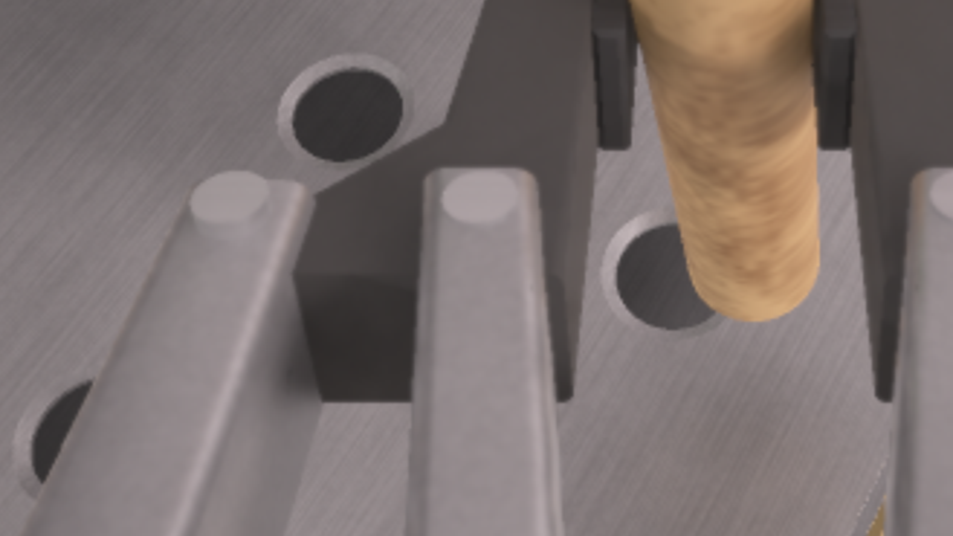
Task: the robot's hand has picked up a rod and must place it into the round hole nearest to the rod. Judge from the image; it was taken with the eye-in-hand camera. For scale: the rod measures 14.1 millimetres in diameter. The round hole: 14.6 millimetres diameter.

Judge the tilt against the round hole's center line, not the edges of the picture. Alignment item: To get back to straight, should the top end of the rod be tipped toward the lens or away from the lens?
The top end should be tipped 3.7° away from the lens.
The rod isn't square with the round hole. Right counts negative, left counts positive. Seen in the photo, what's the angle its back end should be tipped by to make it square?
-3.6°
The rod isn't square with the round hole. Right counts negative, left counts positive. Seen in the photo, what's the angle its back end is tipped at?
3.6°
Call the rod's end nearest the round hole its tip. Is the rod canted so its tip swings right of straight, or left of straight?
Right
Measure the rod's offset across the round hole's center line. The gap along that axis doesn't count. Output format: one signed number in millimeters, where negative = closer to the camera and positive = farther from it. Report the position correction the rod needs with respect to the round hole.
9.9
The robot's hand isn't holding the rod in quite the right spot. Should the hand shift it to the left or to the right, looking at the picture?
It should shift it to the left.
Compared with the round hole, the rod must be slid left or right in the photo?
Left
